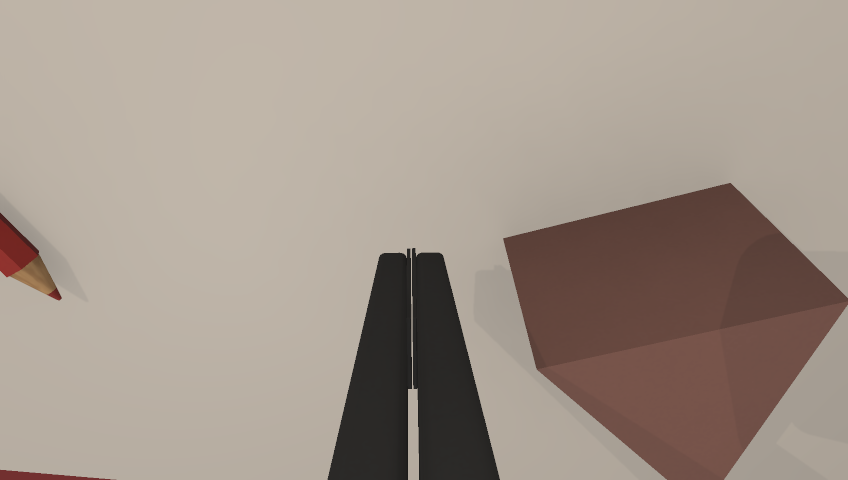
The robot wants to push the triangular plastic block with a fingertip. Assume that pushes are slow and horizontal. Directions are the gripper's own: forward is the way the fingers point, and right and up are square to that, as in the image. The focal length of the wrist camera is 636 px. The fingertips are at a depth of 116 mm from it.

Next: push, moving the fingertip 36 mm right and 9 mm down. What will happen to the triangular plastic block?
It slides along with almost no turn.
